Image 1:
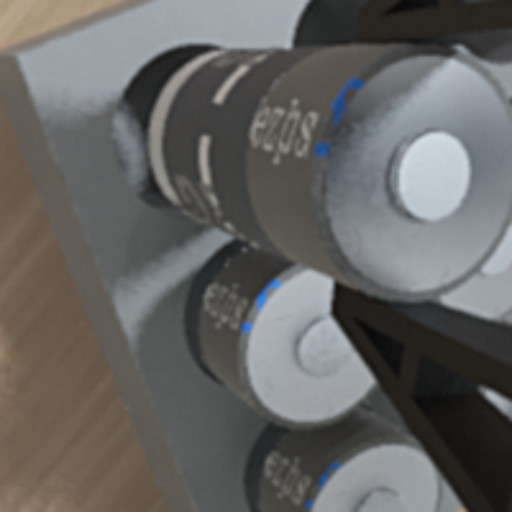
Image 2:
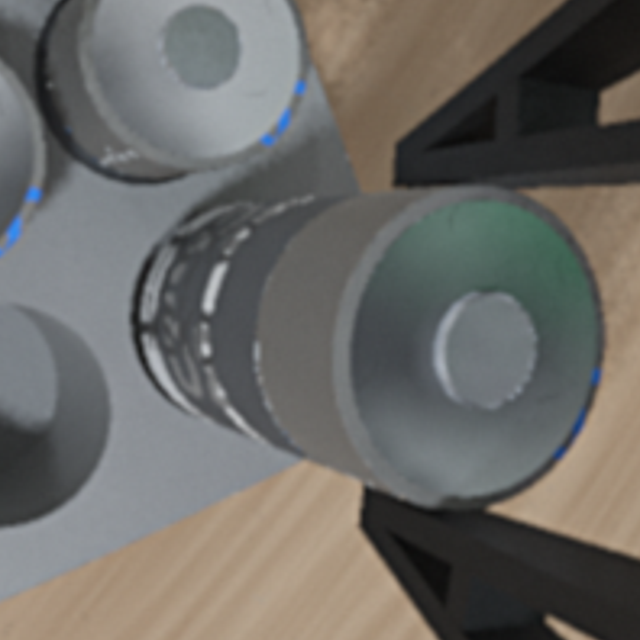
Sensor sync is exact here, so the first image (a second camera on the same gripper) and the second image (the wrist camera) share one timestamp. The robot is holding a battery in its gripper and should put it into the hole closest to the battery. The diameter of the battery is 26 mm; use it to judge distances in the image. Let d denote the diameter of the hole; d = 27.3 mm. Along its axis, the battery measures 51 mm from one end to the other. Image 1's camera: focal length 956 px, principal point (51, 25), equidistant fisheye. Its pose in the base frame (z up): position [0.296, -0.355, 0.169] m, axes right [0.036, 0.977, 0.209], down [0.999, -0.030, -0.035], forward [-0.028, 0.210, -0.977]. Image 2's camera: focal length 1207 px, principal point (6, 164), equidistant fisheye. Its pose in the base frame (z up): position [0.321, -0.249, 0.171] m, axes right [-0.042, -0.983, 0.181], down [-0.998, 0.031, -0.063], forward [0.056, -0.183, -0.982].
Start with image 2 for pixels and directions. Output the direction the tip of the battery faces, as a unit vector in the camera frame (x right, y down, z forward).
[-0.18, 0.06, 0.98]

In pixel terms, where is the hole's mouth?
(235, 313)

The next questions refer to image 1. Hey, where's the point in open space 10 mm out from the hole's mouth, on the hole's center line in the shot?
(222, 136)

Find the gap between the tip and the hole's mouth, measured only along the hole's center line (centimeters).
0.89

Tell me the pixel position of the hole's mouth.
(198, 131)

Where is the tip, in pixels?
(232, 138)

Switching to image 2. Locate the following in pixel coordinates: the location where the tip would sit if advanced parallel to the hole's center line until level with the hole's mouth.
(220, 311)

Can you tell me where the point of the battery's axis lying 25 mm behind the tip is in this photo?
(342, 329)

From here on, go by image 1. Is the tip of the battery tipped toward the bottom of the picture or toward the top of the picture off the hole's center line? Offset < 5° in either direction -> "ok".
ok

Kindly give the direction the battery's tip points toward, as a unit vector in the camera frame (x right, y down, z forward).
[-0.21, 0.03, 0.98]

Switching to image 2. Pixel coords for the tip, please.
(246, 315)

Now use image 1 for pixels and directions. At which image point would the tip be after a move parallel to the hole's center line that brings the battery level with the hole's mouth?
(210, 133)

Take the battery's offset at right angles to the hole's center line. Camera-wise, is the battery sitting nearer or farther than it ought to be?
farther

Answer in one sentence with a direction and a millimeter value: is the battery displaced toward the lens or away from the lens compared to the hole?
It is displaced 2.1 mm away from the lens.

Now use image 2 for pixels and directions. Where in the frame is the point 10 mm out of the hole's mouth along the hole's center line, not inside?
(266, 318)

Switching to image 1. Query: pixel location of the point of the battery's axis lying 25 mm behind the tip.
(311, 153)
